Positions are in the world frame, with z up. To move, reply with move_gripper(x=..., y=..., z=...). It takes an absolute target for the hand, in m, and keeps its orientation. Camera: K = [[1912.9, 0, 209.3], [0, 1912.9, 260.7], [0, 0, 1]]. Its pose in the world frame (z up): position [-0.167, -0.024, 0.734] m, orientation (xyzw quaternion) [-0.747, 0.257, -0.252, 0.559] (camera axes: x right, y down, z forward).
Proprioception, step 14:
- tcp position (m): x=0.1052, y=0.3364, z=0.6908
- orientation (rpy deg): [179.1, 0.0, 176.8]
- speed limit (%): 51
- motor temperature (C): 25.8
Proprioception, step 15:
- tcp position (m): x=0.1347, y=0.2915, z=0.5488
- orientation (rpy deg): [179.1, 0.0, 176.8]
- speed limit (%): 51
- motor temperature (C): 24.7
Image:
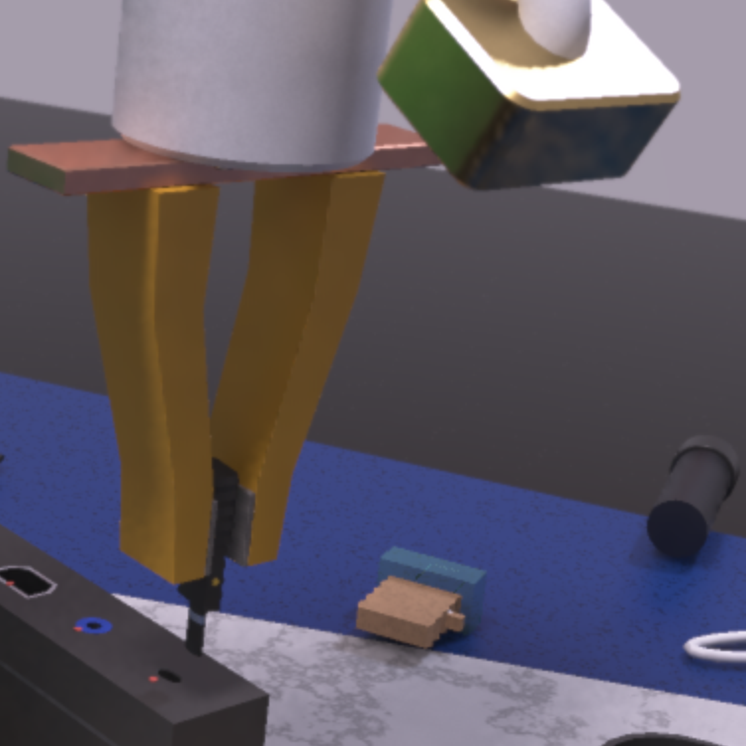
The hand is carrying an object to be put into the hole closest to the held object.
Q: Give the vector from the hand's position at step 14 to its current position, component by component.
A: x=0.0295, y=-0.0449, z=-0.1420
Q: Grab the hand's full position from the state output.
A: x=0.1347, y=0.2915, z=0.5488
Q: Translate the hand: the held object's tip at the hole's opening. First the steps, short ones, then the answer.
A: Now at x=0.1347, y=0.2915, z=0.5488
Move by x=-0.0004, y=0.0075, z=-0.0099
x: 0.1347 - 0.0004 = 0.1343
y: 0.2915 + 0.0075 = 0.2990
z: 0.5488 - 0.0099 = 0.5389
Answer: move_gripper(x=0.1343, y=0.2990, z=0.5389)
